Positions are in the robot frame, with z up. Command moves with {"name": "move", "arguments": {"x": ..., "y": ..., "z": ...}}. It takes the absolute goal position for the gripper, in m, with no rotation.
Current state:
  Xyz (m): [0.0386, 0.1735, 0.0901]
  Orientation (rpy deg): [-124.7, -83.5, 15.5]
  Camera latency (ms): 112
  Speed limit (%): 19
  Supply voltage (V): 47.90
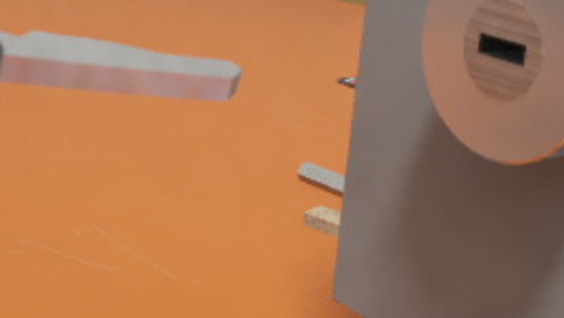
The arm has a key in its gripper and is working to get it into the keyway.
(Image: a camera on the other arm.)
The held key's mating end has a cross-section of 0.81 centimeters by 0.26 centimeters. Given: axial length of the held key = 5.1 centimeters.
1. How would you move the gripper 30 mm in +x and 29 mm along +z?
{"name": "move", "arguments": {"x": 0.0686, "y": 0.1735, "z": 0.1191}}
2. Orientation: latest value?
[-124.7, -83.5, 15.5]
